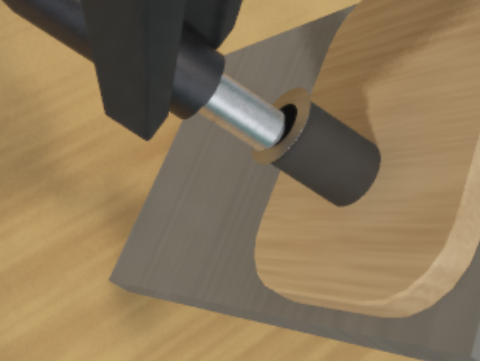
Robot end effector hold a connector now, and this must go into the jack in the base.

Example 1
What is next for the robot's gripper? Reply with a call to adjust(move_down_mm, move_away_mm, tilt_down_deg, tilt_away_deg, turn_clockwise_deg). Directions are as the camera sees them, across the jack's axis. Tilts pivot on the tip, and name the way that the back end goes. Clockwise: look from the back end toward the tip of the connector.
adjust(-1.3, 2.6, 0, 0, 0)
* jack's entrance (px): [280, 125]
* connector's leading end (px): [274, 134]
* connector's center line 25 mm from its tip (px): [102, 21]
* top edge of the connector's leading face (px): [282, 120]
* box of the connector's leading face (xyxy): [263, 120, 284, 148]
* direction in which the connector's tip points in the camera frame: [0.82, 0.54, 0.20]
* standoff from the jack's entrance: 1.4 mm
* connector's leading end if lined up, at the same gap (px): [271, 119]
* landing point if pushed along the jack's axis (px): [282, 139]
